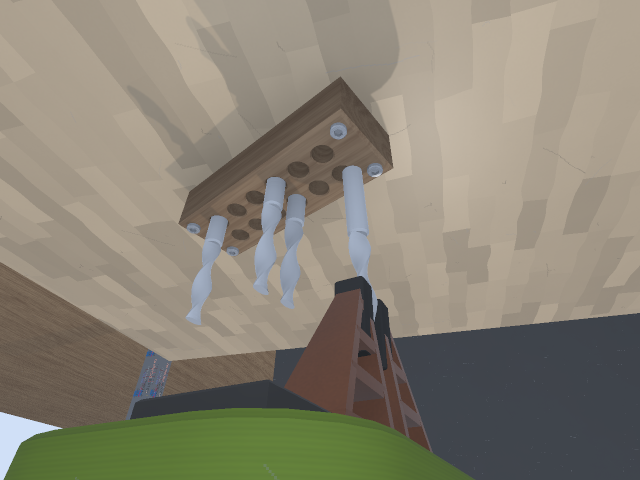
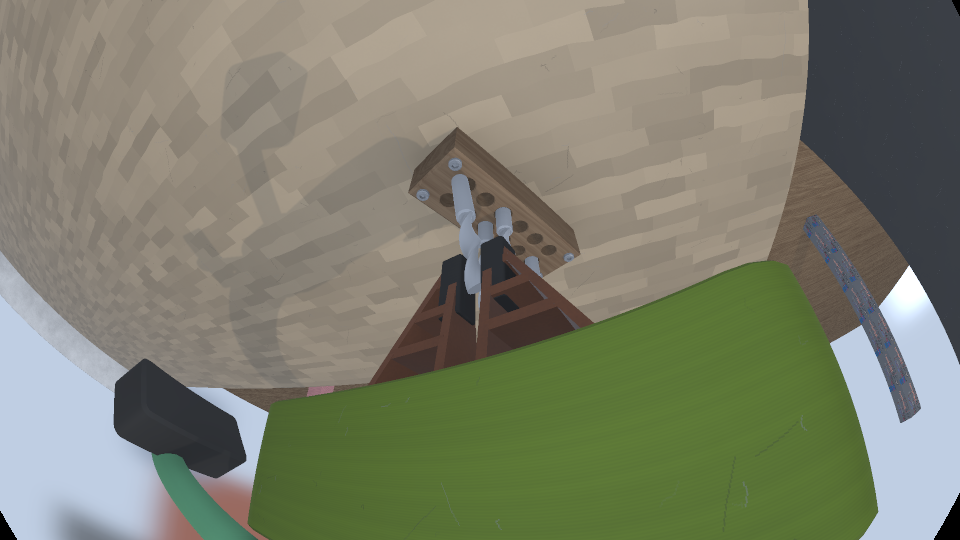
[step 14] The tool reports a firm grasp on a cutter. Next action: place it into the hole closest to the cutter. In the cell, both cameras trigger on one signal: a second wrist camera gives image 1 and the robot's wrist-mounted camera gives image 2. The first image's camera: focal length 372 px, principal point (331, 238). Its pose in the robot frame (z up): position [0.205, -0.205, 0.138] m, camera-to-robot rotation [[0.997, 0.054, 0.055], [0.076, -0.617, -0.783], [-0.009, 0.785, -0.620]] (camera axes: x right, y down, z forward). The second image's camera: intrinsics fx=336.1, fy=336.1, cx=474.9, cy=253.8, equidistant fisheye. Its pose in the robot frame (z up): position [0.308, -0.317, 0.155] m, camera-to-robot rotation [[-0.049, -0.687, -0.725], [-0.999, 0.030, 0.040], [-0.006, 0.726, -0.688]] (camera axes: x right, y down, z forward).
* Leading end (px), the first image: (351, 170)
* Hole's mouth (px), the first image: (342, 174)
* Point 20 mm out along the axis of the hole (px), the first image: (343, 210)
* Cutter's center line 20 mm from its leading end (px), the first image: (356, 211)
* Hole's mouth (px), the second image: (466, 185)
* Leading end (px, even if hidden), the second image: (459, 180)
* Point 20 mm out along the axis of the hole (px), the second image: (465, 212)
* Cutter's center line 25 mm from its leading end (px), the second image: (464, 210)
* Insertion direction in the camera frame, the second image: [0.01, -0.73, 0.69]
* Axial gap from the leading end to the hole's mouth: 0.6 mm
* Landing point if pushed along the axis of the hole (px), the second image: (459, 179)
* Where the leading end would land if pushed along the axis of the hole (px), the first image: (351, 169)
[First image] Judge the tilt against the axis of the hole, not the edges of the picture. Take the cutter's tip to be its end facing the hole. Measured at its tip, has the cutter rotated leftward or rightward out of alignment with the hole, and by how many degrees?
Leftward, 3°
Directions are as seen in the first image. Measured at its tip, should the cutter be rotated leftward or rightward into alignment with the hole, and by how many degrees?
Rightward, 3°
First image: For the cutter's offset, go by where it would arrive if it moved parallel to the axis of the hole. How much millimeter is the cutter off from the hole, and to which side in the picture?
3.8 mm to the right
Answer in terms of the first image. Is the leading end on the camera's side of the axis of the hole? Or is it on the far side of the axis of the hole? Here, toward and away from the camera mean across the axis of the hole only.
Camera's side
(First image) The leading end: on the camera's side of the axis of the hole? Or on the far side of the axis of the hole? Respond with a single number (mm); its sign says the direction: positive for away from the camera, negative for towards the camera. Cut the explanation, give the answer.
-2.4
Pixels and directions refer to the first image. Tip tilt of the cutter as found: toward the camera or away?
As found, the tip is tilted 8° toward the camera.
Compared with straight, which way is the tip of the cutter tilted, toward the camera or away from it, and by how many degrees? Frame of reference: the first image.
Toward the camera, 8°
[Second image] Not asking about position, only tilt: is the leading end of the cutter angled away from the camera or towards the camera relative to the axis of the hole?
Away
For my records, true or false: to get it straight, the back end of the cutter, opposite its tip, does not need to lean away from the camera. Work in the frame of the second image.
False
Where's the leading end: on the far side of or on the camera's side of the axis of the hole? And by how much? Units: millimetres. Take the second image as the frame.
3.1 mm to the camera's side
